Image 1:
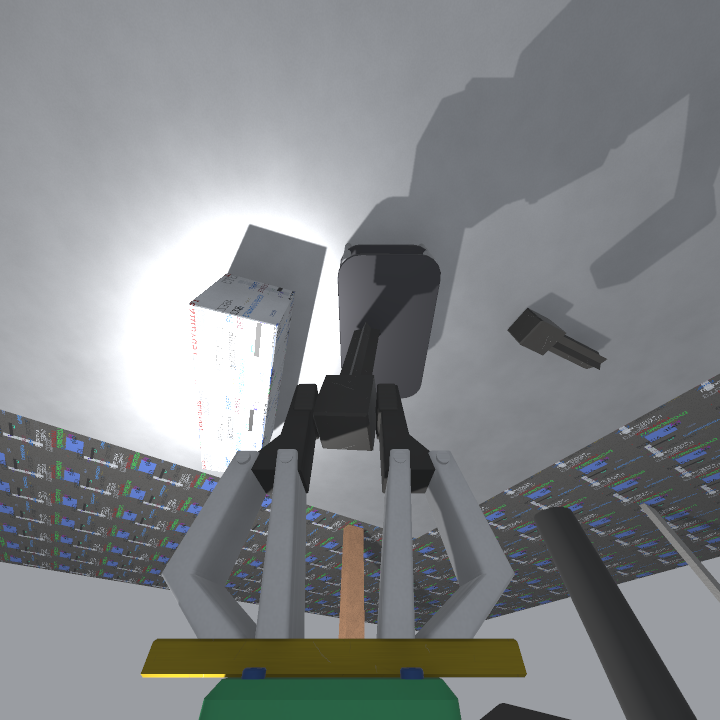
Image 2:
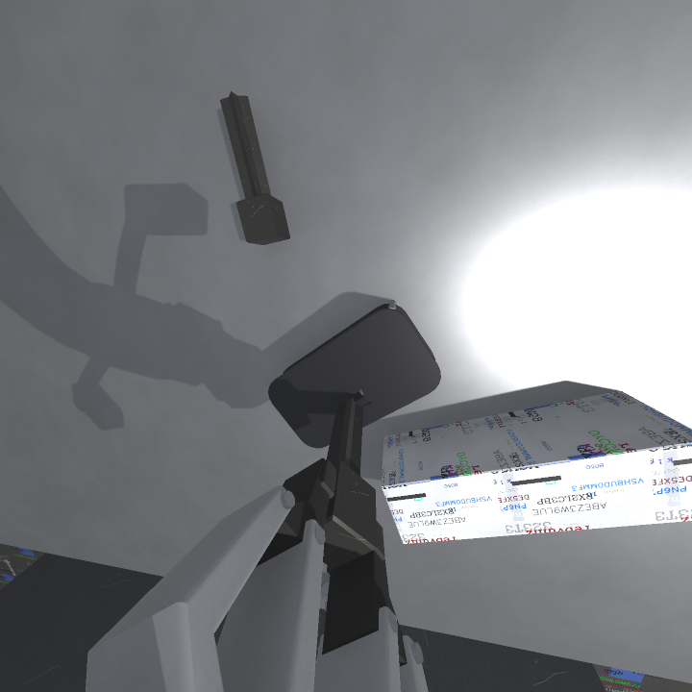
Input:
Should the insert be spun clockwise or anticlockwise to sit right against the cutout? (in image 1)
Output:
clockwise
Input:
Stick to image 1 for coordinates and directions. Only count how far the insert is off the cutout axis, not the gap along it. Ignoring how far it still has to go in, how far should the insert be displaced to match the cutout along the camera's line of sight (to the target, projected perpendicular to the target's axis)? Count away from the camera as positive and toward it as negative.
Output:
+5.4 mm
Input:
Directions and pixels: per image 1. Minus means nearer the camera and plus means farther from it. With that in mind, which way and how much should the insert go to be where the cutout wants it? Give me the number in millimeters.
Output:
+5.4 mm
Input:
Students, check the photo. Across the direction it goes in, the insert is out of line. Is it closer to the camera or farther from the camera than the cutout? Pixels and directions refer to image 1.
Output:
Closer
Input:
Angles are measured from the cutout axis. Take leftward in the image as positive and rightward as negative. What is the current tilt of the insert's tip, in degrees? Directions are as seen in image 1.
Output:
-8°
